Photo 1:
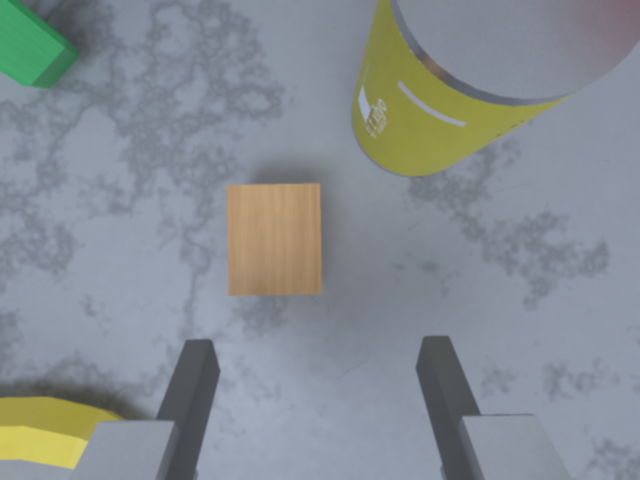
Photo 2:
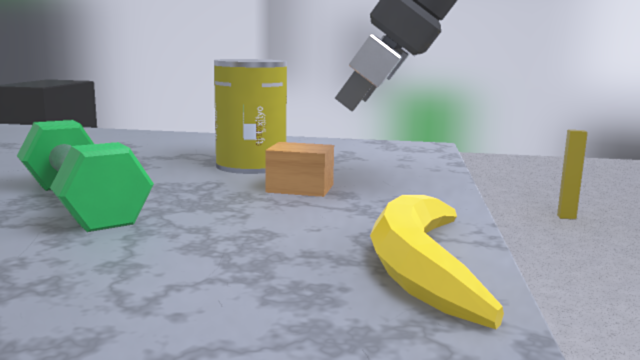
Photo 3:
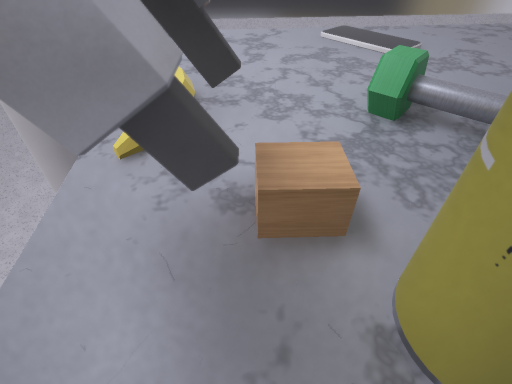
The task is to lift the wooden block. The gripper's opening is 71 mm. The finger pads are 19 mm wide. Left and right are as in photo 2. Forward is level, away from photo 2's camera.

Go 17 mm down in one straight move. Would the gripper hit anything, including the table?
No
